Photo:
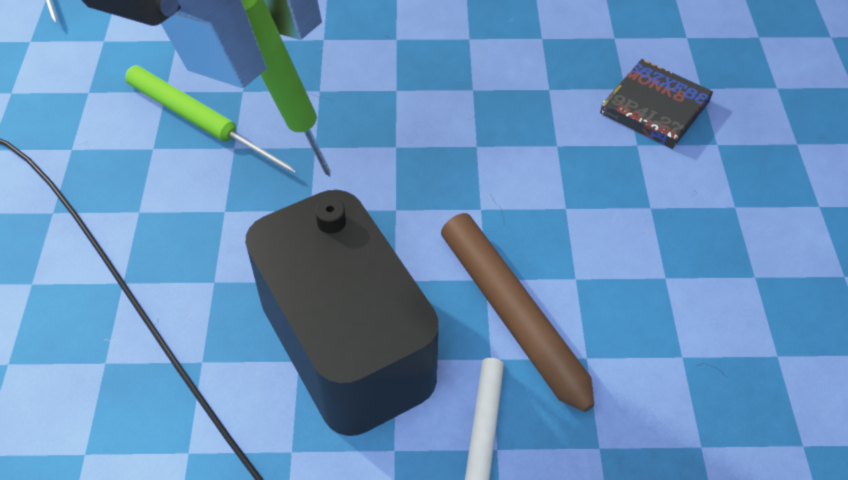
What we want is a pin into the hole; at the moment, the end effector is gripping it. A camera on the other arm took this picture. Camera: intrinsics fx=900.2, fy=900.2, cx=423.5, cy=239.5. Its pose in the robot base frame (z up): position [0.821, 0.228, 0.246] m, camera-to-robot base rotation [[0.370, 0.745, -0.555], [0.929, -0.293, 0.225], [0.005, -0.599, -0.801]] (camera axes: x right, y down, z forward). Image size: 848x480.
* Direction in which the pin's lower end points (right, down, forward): [0.13, 0.39, 0.91]
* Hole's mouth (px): (329, 208)
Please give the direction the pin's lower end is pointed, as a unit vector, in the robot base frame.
[-0.17, 0.21, -0.96]
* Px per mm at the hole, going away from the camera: 2.4
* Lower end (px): (329, 176)
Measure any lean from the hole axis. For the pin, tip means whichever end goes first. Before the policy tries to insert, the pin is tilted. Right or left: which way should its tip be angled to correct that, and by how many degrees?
Left, 10 degrees
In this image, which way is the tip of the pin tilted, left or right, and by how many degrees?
Right, 10 degrees
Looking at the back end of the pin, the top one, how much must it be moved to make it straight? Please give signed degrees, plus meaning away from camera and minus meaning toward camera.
+12°
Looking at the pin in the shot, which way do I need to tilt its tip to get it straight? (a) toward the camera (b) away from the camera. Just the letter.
a
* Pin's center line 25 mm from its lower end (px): (310, 137)
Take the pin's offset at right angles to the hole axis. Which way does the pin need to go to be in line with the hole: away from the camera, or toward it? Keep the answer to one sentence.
It needs to go toward the camera.
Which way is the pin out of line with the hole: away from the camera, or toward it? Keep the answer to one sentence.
It is out of line away from the camera.
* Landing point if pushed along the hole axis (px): (331, 190)
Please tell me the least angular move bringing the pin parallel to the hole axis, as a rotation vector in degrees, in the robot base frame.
[-12, -10, 0]
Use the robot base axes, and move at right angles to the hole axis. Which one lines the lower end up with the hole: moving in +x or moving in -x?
+x
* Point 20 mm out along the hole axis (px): (324, 167)
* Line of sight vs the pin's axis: 30°
